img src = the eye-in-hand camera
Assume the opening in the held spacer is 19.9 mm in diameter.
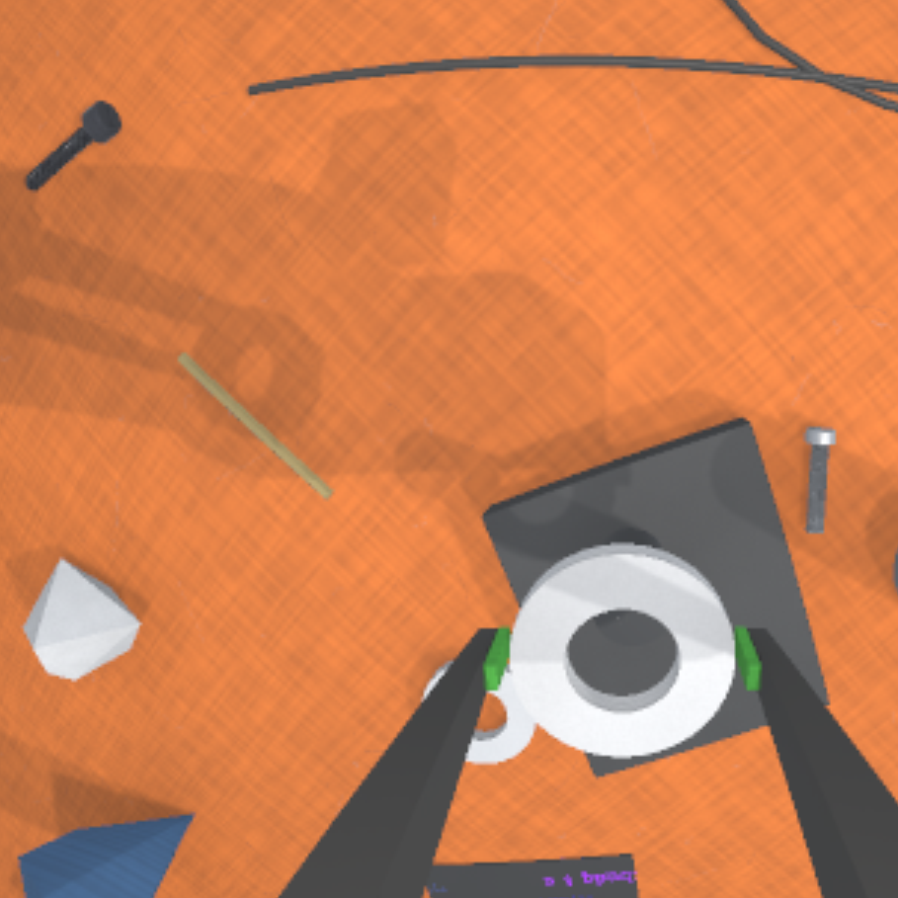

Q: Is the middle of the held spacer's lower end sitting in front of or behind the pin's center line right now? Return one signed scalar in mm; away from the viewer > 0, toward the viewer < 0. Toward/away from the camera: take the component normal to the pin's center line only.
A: -8.3
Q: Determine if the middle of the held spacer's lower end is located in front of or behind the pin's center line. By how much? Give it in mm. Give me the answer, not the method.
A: In front, 8.3 mm
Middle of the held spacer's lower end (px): (622, 647)
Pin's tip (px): (632, 609)
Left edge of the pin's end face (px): (591, 609)
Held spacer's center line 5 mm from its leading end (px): (622, 660)
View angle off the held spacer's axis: 25.6°
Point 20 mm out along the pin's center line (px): (634, 643)
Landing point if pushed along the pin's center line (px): (622, 575)
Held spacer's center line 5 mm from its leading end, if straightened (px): (622, 659)
